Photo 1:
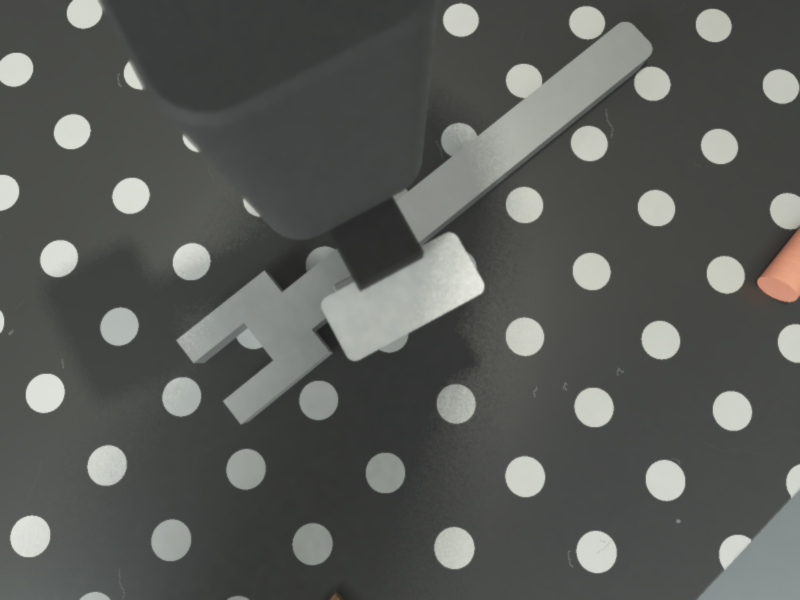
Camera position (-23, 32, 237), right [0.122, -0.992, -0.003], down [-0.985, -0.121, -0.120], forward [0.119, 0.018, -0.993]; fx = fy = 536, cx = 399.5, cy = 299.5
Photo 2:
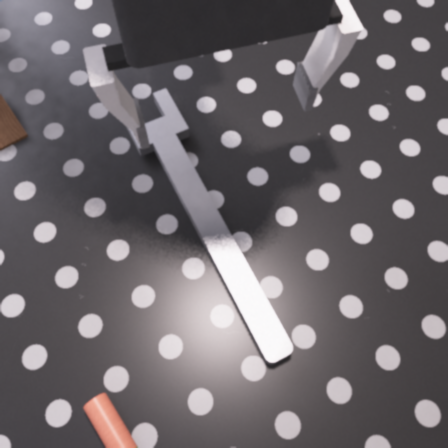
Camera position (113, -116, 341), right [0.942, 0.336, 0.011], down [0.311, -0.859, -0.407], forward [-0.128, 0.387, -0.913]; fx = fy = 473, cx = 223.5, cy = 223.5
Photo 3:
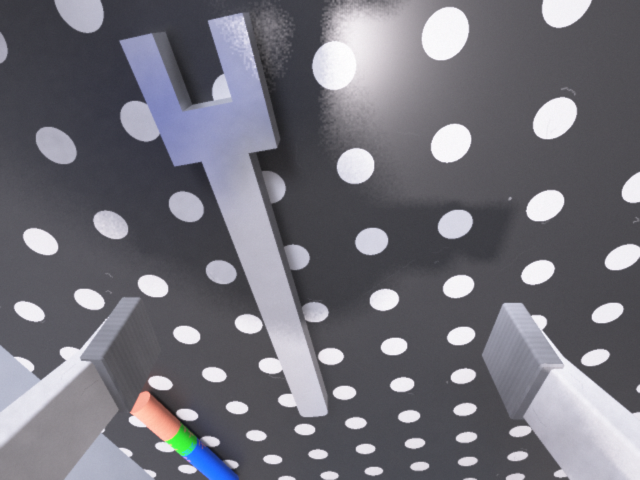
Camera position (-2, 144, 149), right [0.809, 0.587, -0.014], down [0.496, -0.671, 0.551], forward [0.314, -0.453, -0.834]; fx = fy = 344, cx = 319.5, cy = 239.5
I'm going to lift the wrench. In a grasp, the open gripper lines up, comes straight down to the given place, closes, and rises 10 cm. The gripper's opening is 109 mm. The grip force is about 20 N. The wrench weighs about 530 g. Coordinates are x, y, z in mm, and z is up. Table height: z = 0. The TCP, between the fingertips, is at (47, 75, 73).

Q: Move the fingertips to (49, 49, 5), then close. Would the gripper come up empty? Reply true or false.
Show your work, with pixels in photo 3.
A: Open fingertips: (190, 256) and (400, 259)
Their height above the table: 5 mm
Way in: clear.
The fingers overlap it by 7 mm from their tips.
Width at the pads: 22 mm
Once gripped, the pads press on it head-on.
Weight: about 530 g
Center of mass: (267, 268), 7 mm horizontally from the middle of where it's gripped
The pads can hold that.
Answer: false

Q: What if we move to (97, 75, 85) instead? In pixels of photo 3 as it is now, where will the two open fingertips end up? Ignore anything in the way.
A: (277, 415) and (602, 420)

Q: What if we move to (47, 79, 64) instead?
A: (167, 300) and (490, 305)
